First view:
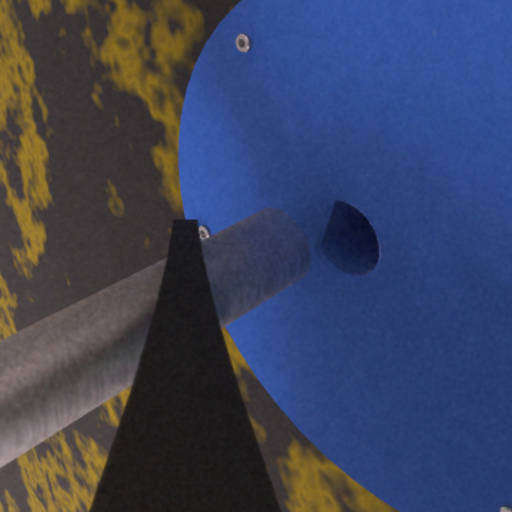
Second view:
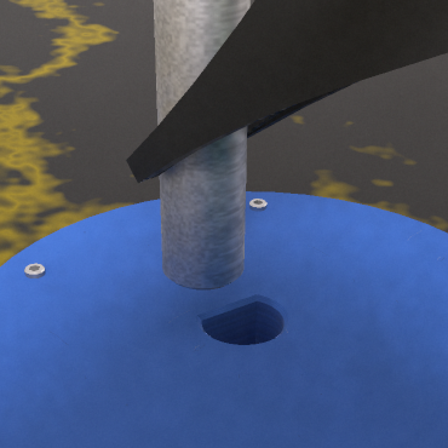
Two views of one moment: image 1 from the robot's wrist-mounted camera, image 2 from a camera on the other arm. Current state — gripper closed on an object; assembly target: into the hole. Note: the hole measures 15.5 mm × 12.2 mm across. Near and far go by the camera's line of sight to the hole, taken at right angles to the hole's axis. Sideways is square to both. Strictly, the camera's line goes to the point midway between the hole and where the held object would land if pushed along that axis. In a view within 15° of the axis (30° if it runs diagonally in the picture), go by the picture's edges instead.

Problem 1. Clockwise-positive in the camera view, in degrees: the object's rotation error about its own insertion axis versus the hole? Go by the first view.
-12°
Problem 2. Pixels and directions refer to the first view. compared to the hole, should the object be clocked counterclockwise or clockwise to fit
clockwise
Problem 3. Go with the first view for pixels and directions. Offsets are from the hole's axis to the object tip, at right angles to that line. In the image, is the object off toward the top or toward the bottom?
Top
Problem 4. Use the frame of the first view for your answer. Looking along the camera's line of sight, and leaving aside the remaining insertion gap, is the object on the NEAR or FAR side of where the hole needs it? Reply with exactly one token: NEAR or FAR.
FAR
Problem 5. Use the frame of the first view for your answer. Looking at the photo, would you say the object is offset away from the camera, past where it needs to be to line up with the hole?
Yes
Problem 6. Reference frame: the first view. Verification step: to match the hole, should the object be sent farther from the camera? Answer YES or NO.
NO
